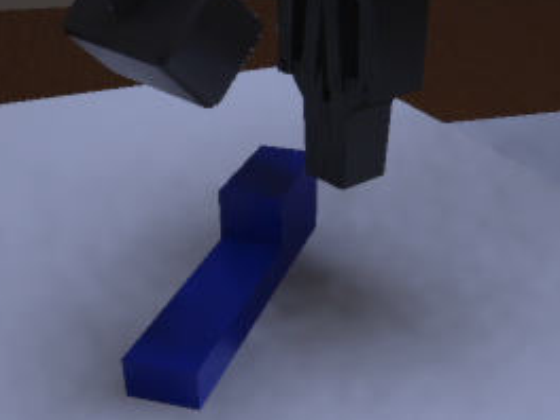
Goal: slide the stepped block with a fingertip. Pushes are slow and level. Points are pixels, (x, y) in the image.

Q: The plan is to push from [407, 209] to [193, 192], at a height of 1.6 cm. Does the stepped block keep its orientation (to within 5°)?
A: No
